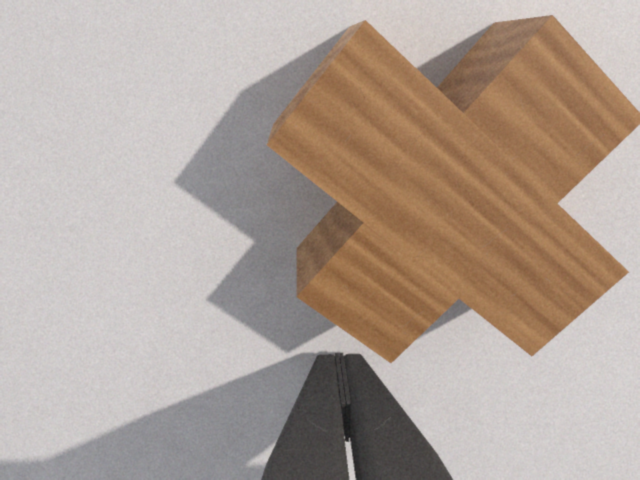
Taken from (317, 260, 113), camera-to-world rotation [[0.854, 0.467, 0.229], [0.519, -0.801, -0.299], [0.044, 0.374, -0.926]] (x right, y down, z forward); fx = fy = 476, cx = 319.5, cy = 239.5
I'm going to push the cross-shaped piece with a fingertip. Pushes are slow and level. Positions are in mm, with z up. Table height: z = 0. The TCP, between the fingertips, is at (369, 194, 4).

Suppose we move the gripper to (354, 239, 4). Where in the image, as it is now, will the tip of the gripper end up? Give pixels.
(383, 212)

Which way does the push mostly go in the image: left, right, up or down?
up

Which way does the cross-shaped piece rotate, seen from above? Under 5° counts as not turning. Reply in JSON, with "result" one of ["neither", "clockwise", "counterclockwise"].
{"result": "clockwise"}

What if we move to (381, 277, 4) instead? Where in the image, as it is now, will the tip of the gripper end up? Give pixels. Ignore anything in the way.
(570, 132)
